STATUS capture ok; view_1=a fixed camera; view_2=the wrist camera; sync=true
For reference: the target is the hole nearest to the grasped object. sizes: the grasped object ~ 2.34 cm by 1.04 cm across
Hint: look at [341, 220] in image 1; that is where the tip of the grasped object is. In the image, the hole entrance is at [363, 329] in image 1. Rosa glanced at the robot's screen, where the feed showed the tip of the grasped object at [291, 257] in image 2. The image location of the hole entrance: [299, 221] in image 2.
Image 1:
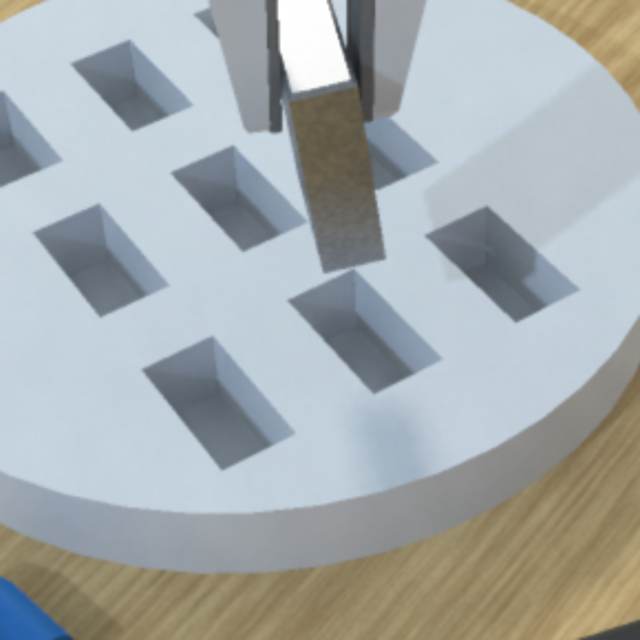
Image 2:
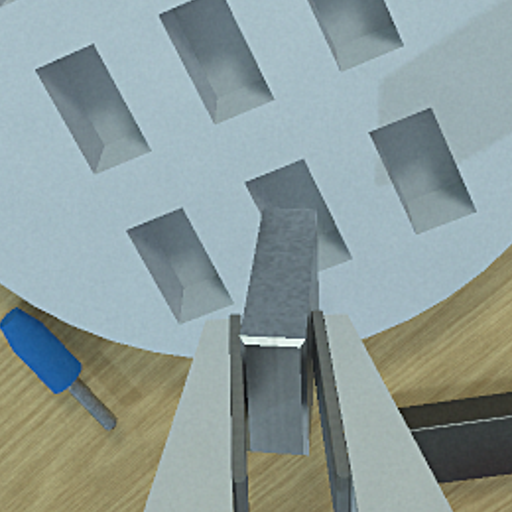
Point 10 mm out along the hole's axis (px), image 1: [362, 287]
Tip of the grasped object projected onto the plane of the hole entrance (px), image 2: [288, 202]
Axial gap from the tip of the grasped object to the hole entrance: 21 mm
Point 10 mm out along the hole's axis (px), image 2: [301, 245]
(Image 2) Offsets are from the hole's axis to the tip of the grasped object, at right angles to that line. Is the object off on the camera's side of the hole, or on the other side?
the camera's side
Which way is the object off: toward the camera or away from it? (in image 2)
Toward the camera, 5 mm.
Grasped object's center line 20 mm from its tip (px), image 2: [283, 324]
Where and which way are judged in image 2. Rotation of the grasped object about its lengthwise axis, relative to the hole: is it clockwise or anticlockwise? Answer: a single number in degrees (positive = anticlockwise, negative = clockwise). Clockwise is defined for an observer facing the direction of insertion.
-22
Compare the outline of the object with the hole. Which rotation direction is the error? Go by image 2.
Clockwise
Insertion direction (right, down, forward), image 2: [0.04, -0.32, 0.95]
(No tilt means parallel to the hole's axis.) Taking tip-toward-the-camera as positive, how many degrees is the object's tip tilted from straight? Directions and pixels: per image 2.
2 degrees
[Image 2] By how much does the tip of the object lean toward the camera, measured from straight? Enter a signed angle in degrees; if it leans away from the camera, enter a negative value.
2°
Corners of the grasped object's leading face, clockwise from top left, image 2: [267, 209], [312, 210], [314, 303], [272, 302]
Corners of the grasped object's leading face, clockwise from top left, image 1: [304, 182], [354, 170], [380, 260], [328, 272]
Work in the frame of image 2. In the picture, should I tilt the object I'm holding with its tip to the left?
Yes
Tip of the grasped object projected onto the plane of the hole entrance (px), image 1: [345, 312]
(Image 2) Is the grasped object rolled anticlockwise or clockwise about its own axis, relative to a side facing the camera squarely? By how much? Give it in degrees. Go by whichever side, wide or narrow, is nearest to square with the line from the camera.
Anticlockwise, 7°
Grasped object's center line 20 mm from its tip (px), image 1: [325, 131]
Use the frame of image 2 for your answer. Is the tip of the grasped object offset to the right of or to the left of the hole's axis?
Left
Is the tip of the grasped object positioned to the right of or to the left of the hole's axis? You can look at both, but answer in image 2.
Left
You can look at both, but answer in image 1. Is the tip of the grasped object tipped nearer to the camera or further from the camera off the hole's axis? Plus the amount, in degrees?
Further, 3°
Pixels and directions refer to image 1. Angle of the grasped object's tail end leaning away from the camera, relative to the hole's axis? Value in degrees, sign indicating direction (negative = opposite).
-3
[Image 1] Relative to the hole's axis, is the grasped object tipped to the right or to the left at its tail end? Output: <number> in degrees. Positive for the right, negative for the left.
-6
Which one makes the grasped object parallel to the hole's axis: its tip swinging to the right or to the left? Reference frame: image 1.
Left
